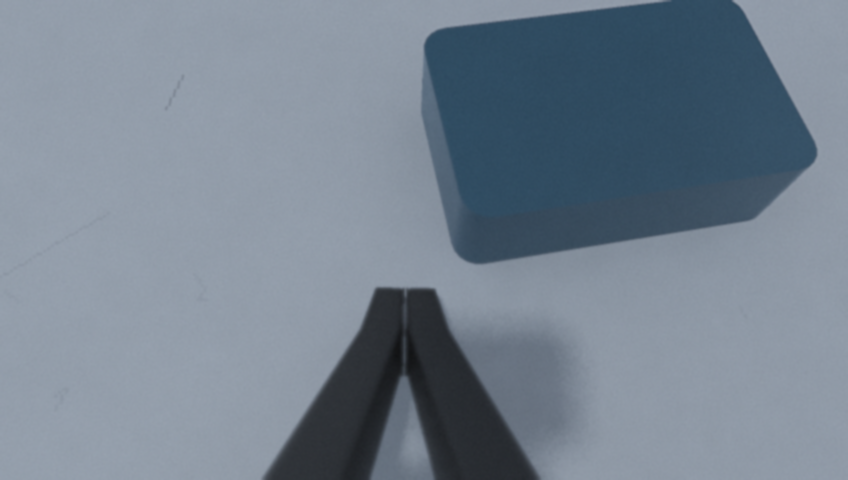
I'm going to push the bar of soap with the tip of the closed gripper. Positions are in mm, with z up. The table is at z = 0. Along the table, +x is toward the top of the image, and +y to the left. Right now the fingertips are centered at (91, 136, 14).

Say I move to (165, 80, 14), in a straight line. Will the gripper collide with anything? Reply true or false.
true
